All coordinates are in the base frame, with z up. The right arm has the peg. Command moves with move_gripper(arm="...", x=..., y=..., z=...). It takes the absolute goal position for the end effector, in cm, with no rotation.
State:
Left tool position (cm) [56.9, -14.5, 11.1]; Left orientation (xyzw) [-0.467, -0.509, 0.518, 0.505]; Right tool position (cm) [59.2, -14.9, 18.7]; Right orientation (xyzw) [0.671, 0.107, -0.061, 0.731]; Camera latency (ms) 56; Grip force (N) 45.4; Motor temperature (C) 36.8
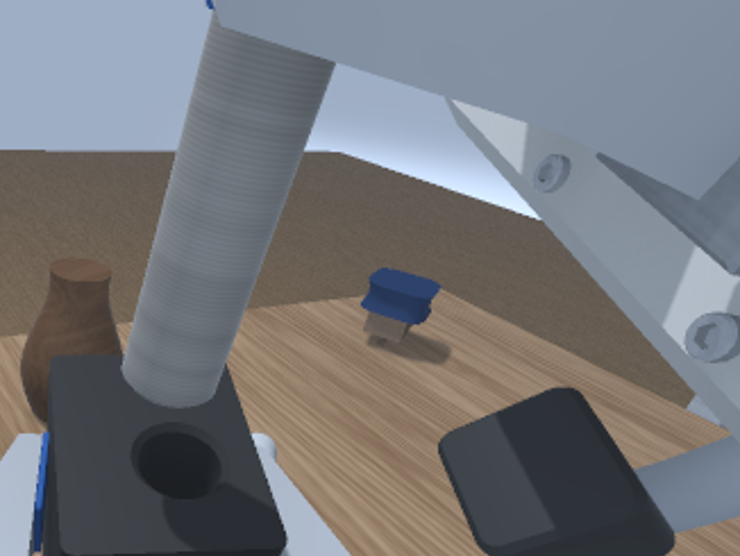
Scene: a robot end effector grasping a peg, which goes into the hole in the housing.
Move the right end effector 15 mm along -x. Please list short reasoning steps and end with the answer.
Now at [59.2, -14.9, 18.7]
Move by [-1.5, 0.0, 0.0]
x: 59.2 - 1.5 = 57.7
y: -14.9 + 0.0 = -14.9
z: 18.7 + 0.0 = 18.7
=> move_gripper(arm="right", x=57.7, y=-14.9, z=18.7)
